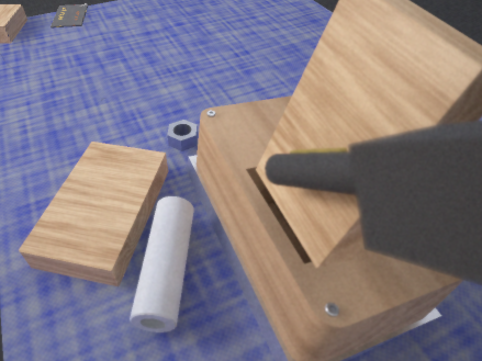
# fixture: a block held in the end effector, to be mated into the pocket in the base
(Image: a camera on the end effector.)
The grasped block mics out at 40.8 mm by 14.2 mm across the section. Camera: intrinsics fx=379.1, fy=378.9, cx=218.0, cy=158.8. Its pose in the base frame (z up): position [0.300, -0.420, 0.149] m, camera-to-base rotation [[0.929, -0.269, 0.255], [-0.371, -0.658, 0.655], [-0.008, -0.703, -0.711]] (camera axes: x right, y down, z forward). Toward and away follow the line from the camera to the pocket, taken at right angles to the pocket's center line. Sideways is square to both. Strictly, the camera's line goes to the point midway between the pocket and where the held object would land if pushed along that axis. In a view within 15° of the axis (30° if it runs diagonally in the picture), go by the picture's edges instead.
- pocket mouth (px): [294, 205]
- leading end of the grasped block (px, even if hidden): [299, 212]
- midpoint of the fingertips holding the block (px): [321, 159]
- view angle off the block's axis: 49°
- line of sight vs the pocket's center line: 44°
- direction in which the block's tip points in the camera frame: [-0.28, 0.72, 0.63]
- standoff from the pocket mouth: 0.0089 m
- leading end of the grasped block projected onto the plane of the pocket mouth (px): [293, 228]
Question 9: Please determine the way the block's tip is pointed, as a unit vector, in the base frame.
[-0.30, 0.04, -0.95]
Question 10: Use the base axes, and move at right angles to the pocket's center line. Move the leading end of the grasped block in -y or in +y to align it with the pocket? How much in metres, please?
+y, 0.0091 m
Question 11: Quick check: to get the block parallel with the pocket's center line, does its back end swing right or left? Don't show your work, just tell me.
left
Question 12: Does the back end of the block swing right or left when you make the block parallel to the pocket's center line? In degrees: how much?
left, 9°
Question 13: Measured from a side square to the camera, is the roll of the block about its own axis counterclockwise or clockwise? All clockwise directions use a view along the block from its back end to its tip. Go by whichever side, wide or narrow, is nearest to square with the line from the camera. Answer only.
clockwise
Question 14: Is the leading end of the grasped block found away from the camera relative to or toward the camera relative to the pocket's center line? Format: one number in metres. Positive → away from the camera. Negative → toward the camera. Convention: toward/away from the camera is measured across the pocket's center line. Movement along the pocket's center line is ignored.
-0.0104
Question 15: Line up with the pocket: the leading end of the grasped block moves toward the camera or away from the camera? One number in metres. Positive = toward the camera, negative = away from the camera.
-0.0104
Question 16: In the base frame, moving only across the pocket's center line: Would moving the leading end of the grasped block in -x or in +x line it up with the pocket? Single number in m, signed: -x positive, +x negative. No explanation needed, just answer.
-0.0057
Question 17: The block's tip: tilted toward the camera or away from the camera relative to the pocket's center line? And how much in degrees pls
toward, 6°
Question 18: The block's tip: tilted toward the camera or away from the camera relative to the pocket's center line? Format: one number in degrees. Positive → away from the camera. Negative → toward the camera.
-6
